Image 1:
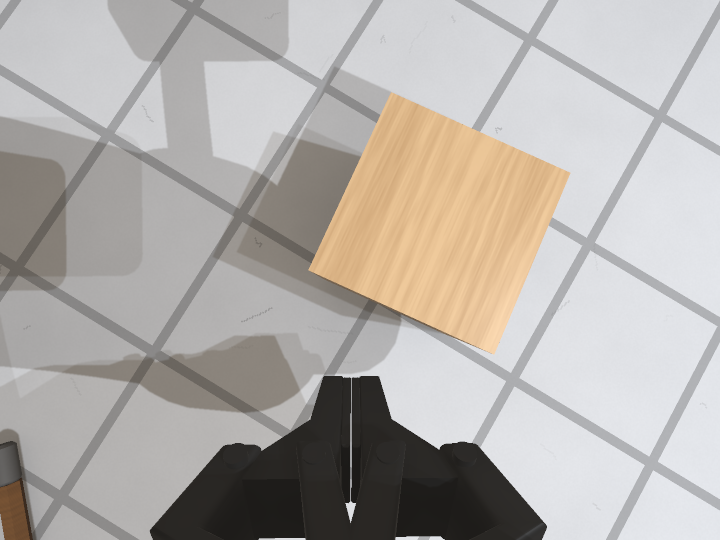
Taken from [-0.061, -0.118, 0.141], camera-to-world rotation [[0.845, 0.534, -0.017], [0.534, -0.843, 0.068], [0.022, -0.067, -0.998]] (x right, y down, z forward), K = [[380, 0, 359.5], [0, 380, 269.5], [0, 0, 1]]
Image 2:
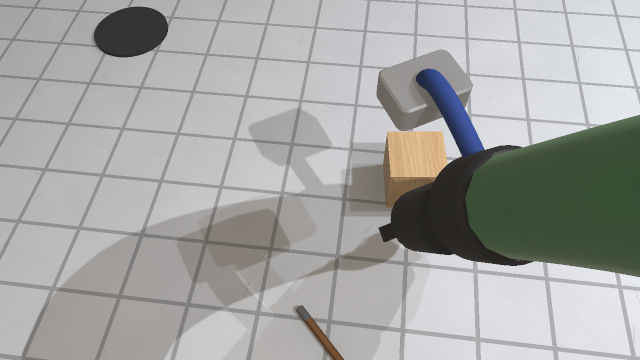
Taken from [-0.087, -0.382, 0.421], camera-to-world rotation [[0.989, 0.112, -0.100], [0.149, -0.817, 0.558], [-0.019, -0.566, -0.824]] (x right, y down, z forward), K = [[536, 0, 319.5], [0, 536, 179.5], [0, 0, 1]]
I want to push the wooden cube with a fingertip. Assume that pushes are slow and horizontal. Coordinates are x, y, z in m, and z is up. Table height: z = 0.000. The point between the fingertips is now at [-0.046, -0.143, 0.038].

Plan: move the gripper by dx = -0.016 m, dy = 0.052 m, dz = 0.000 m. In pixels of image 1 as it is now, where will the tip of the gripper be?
[405, 208]

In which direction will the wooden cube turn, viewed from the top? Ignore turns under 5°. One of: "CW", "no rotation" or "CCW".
CW
